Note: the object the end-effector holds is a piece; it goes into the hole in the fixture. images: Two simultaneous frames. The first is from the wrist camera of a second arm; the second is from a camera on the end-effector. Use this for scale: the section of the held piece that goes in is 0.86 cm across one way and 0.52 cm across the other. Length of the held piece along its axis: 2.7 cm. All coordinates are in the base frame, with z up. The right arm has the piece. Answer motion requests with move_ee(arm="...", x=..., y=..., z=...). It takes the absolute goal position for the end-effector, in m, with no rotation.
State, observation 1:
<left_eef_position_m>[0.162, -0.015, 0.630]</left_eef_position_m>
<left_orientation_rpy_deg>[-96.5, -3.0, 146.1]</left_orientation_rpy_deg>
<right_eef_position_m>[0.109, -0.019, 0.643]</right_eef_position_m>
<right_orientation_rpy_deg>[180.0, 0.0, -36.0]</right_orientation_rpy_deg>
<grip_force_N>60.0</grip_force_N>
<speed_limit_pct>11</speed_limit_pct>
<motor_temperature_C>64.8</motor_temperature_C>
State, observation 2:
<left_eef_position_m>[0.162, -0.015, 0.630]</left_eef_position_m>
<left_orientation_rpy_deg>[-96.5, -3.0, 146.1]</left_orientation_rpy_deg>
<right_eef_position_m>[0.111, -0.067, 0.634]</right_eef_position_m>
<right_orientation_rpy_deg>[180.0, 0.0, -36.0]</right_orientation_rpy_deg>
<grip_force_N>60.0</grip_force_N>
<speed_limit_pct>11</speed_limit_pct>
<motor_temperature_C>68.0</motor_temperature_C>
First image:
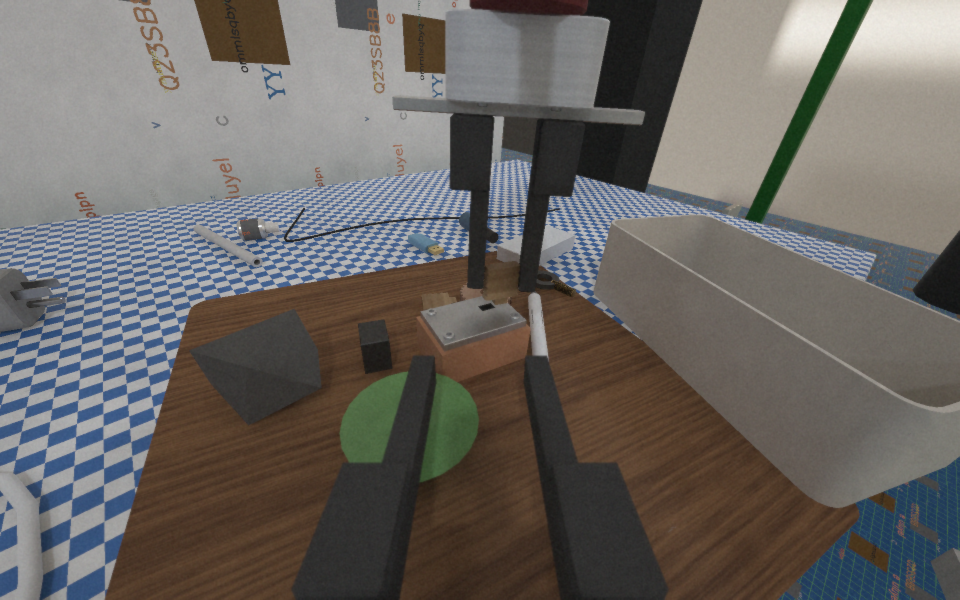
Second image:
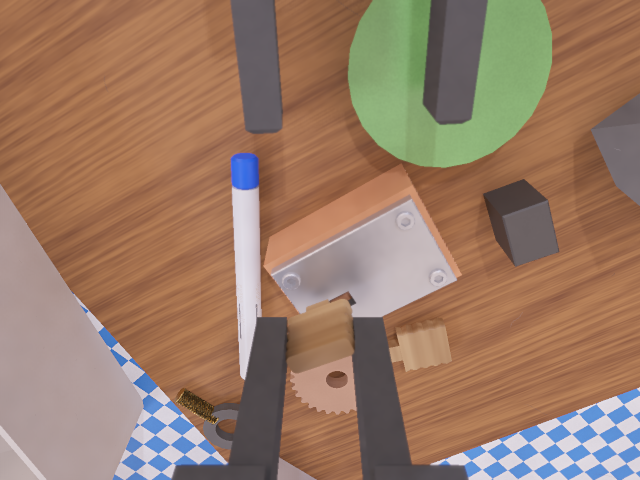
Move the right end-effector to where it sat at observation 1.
move_ee(arm="right", x=0.109, y=-0.019, z=0.643)
